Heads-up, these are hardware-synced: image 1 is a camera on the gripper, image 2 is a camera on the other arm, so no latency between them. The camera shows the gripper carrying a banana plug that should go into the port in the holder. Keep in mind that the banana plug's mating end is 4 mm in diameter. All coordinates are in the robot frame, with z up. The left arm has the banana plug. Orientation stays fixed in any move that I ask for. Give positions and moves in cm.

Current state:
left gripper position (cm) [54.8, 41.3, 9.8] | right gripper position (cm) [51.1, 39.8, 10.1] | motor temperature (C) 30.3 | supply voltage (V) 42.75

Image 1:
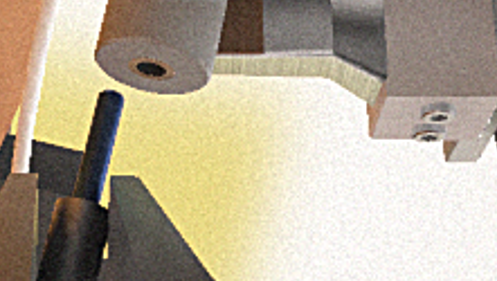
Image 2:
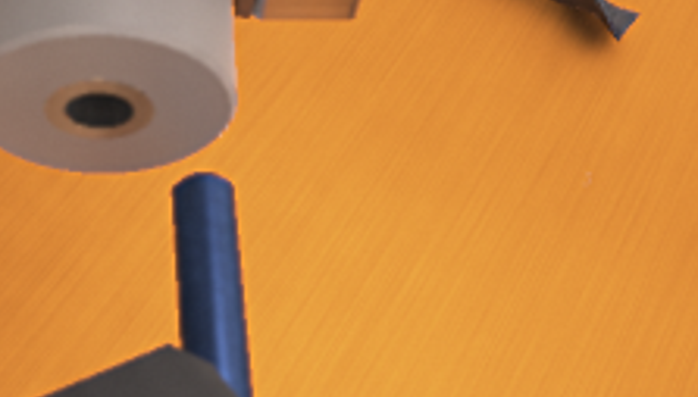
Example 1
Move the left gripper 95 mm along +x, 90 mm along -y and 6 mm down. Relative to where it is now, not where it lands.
[9.5, -9.0, -0.6]
